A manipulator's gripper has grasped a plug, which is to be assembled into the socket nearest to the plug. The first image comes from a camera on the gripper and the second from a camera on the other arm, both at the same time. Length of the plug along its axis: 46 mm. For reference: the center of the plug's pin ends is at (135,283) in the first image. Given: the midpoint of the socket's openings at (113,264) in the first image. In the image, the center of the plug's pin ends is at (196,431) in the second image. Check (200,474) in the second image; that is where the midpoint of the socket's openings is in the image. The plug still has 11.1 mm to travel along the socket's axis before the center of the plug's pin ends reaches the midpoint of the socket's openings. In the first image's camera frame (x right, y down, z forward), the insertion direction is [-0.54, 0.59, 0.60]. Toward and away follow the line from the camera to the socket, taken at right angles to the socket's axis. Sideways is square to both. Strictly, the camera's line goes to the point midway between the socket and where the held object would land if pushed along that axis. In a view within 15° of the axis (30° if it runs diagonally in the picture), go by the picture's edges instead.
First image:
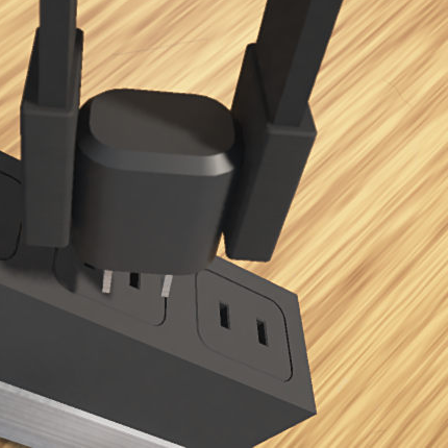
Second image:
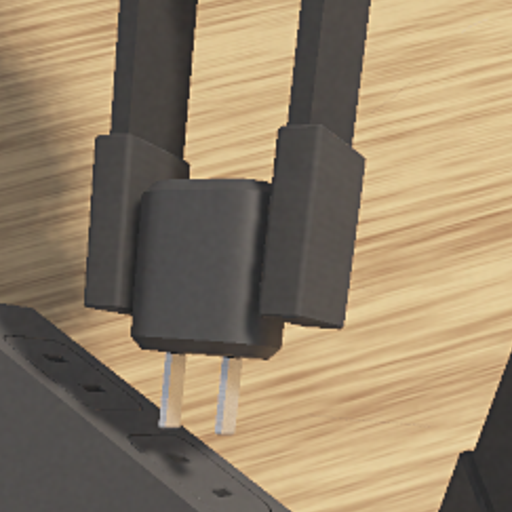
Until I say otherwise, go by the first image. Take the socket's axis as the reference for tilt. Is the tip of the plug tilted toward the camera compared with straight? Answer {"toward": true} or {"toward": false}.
{"toward": false}
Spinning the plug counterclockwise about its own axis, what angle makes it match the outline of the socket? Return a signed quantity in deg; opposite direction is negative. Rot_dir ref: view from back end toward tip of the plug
-2
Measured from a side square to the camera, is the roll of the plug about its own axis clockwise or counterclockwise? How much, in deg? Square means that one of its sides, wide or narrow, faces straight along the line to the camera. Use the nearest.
Counterclockwise, 7 degrees
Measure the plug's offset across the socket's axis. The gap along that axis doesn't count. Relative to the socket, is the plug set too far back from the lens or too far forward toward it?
Too far forward toward the lens, 10.8 mm.
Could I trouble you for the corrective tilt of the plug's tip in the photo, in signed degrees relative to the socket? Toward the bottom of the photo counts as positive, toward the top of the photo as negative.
-23°
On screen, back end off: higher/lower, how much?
Higher, 23°
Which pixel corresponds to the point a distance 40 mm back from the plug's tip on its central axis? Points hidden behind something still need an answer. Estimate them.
(157,147)
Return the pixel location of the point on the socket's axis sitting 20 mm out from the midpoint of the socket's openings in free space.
(161,220)
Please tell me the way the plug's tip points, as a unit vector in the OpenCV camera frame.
[-0.08, 0.73, 0.68]
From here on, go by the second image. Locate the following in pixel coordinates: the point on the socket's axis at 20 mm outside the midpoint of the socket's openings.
(248,396)
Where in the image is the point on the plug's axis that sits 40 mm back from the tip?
(217,223)
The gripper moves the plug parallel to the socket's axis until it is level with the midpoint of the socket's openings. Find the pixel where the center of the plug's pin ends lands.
(170,476)
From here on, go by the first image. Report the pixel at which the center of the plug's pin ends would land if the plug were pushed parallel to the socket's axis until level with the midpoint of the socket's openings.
(108,307)
